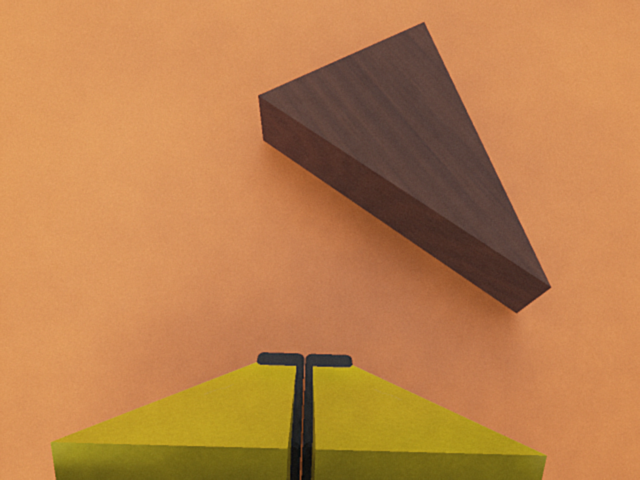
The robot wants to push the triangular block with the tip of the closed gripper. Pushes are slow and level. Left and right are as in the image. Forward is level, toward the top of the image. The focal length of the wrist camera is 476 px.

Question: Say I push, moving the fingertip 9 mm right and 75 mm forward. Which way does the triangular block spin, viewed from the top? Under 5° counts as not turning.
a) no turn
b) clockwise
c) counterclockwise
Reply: b
